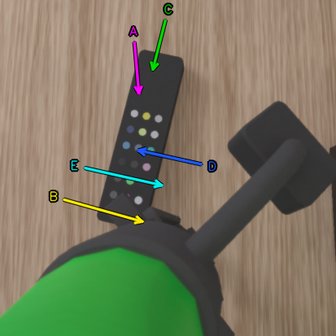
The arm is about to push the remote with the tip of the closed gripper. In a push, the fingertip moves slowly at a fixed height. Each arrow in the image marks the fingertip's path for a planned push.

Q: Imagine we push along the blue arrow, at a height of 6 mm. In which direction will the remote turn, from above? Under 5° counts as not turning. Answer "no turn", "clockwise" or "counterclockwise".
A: clockwise
